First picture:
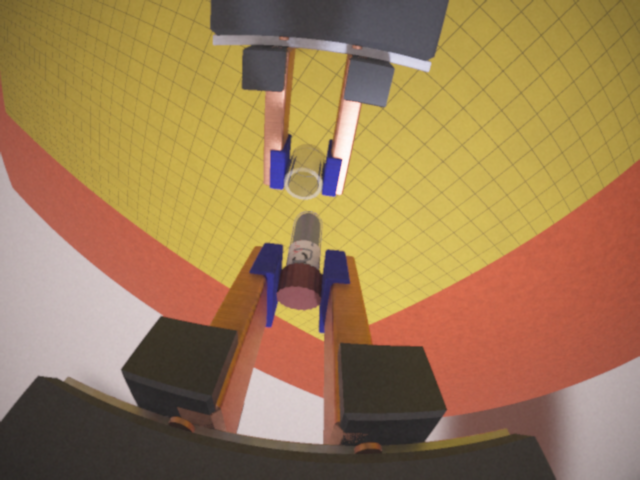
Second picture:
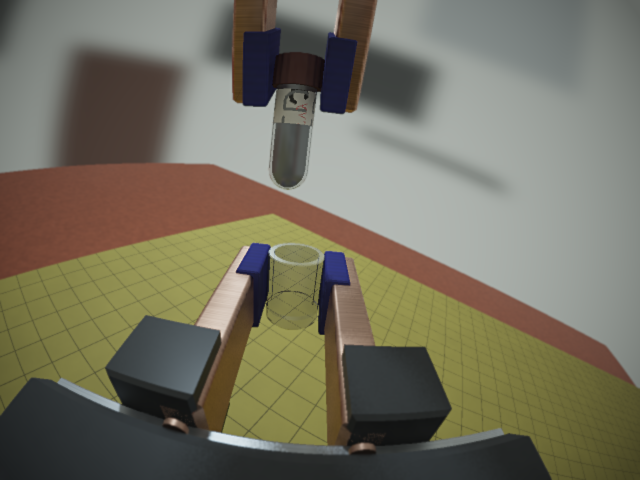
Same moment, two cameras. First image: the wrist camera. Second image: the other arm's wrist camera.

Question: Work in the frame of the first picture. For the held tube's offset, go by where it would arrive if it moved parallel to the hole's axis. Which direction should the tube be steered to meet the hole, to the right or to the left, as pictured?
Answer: It should be steered to the left.
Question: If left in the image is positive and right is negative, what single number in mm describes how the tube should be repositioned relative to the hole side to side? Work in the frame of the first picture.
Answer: +6 mm
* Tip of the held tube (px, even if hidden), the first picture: [309, 215]
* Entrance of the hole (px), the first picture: [303, 184]
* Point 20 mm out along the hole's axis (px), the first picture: [298, 205]
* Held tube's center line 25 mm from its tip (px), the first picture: [304, 251]
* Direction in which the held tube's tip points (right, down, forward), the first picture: [0.06, -0.73, 0.68]
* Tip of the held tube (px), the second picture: [286, 189]
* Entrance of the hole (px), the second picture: [296, 253]
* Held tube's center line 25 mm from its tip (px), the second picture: [292, 124]
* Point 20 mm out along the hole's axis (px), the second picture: [301, 206]
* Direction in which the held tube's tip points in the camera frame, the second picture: [-0.11, 0.94, 0.33]
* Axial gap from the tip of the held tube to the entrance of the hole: 26 mm
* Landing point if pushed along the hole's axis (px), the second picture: [281, 250]
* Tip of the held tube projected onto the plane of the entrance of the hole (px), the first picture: [313, 187]
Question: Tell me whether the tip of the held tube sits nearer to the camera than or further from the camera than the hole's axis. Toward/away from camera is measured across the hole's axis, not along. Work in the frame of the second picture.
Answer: Further
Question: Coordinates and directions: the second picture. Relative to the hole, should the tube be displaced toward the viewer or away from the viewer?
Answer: Toward the viewer
